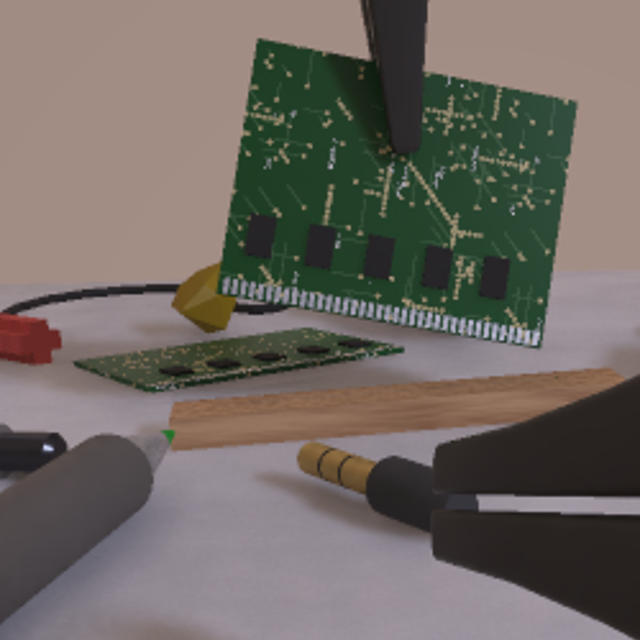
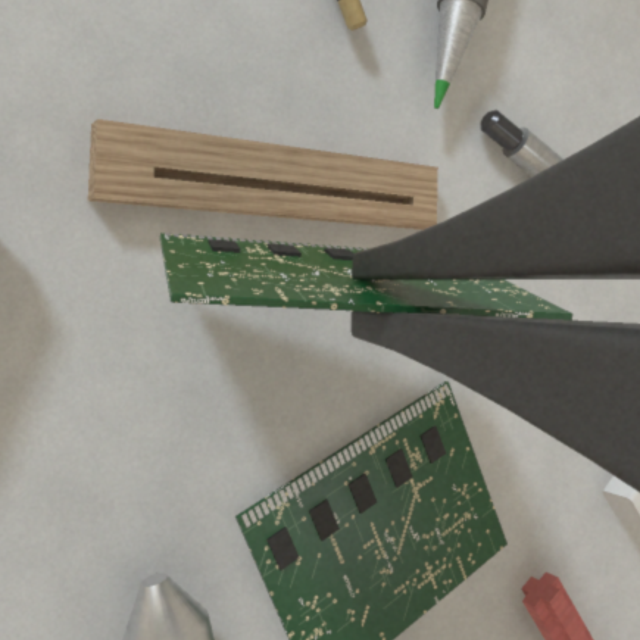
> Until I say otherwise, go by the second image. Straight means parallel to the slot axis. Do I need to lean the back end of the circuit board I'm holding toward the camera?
No.

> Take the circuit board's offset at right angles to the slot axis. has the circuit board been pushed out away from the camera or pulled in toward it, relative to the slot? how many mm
pulled in toward the camera, 4.5 mm

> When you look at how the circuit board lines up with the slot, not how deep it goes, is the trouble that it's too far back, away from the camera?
No

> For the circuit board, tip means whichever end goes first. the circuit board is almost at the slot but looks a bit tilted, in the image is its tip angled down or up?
its tip is angled up.

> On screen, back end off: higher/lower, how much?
Lower, 10°

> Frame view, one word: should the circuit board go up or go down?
up

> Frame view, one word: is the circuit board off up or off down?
down

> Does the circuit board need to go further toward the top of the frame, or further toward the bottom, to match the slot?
Further toward the top
